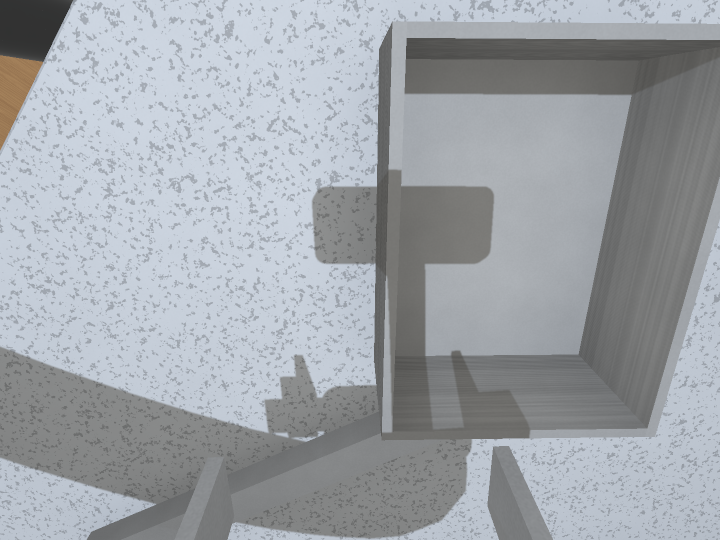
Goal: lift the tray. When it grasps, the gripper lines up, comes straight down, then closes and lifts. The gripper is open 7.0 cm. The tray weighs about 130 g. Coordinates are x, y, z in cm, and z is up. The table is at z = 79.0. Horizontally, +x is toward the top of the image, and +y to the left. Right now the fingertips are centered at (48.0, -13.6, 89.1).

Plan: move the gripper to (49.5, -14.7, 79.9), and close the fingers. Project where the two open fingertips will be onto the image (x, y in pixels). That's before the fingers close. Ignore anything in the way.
(304, 295) and (457, 290)

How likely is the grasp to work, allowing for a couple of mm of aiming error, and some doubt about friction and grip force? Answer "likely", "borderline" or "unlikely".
likely

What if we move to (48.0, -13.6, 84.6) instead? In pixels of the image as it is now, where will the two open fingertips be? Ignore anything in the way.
(261, 386) and (453, 379)

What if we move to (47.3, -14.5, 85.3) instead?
(284, 414) and (480, 406)

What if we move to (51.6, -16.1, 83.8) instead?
(328, 284) and (525, 277)

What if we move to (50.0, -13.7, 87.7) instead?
(239, 390) and (486, 381)
